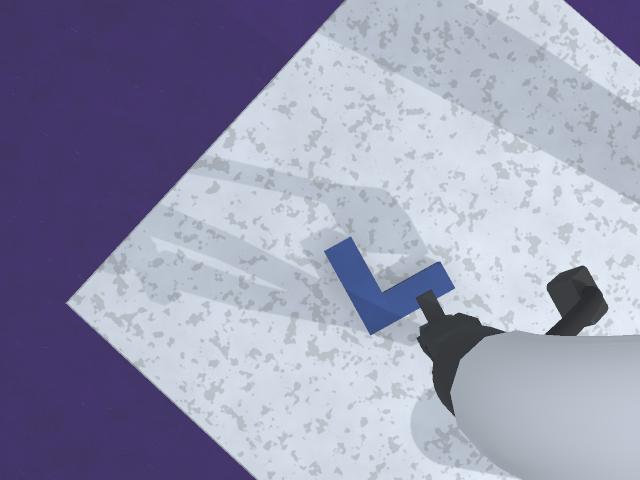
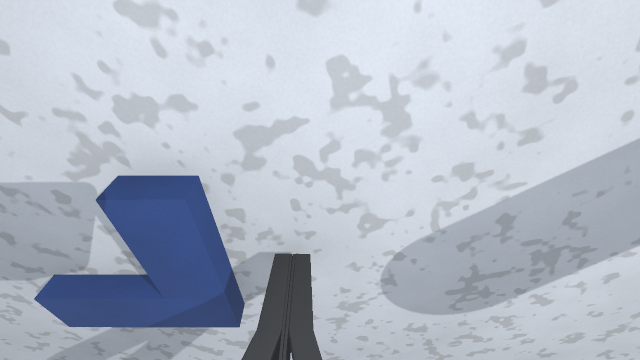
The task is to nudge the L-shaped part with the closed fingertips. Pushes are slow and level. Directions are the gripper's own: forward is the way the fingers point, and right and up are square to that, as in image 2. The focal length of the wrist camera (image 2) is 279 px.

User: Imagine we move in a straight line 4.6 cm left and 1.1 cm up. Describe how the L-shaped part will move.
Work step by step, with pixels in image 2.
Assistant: The push goes from [293, 266] to [177, 249].
In image 2, it goes mostly left.
The center of mass is at [159, 281].
The push's line passes above the center of mass.
Pushing left, above the center of mass, turns it counterclockwise.
Answer: It slides, and turns counterclockwise by about 15° (seen from above).

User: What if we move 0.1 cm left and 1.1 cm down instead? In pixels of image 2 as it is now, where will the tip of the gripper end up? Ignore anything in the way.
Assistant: [291, 281]
